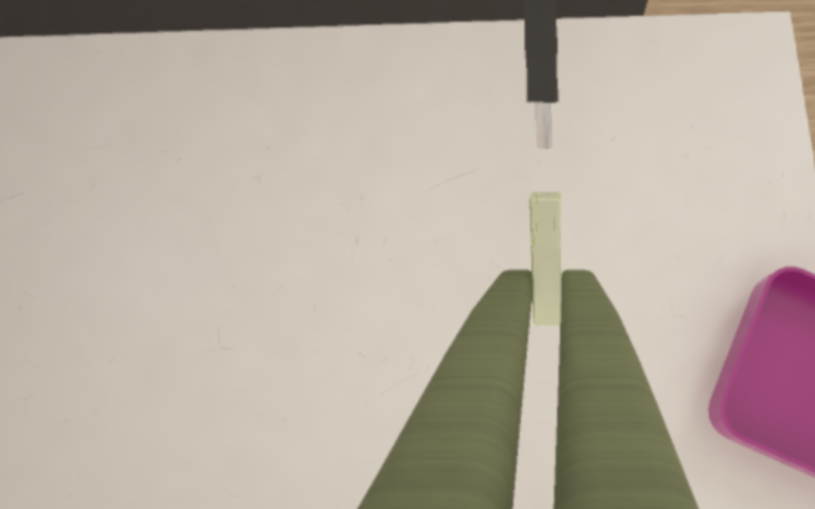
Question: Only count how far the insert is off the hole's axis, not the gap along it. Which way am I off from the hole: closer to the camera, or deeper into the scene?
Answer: Deeper into the scene.
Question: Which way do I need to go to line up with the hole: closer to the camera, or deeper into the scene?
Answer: Closer to the camera.
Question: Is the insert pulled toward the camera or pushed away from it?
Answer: pushed
